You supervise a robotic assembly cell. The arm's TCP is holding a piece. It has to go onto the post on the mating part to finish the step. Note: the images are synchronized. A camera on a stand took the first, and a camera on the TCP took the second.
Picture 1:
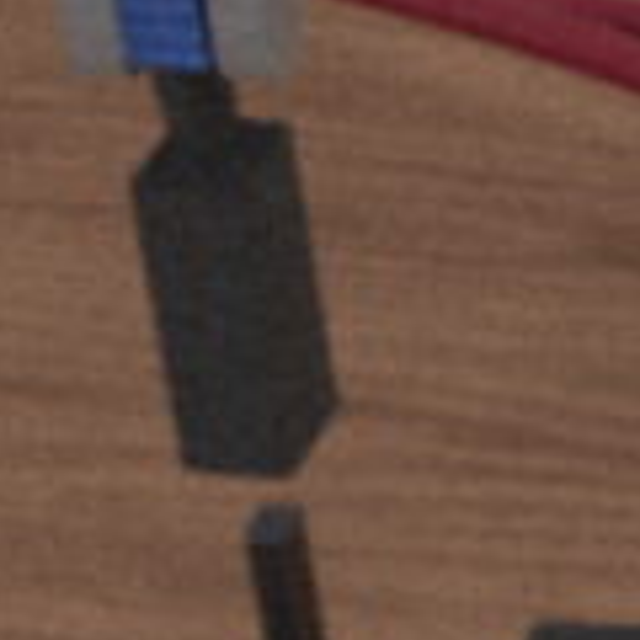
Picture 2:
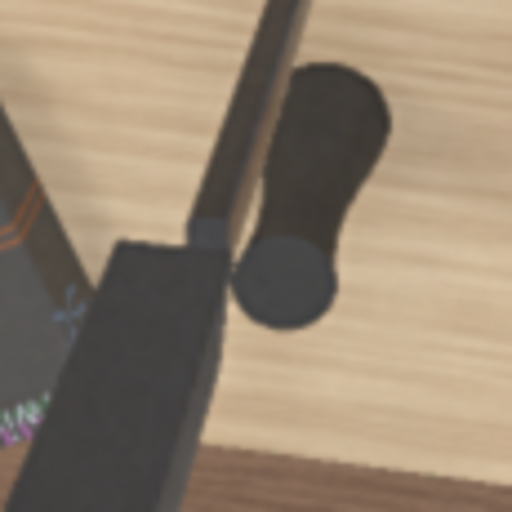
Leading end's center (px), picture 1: (261, 440)
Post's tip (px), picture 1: (273, 523)
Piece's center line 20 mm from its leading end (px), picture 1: (219, 206)
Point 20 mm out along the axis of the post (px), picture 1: (231, 292)
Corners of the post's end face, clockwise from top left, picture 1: (258, 503), (305, 504), (288, 543), (241, 542)
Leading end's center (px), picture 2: (168, 304)
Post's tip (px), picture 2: (208, 248)
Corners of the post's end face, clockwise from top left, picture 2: (184, 218), (229, 218), (231, 277), (187, 277)
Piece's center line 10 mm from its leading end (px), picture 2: (131, 411)
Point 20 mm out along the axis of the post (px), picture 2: (139, 453)
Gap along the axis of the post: 8.4 mm
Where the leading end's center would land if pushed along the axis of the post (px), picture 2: (195, 228)
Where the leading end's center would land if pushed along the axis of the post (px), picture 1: (279, 536)
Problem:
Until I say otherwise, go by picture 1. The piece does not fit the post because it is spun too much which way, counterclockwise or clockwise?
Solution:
clockwise
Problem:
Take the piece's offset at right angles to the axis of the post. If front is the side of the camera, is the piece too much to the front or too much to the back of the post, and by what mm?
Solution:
Too much to the front, 2.0 mm.
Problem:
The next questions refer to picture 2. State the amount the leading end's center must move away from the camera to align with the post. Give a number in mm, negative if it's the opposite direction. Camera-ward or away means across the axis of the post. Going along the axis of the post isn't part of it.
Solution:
1.4
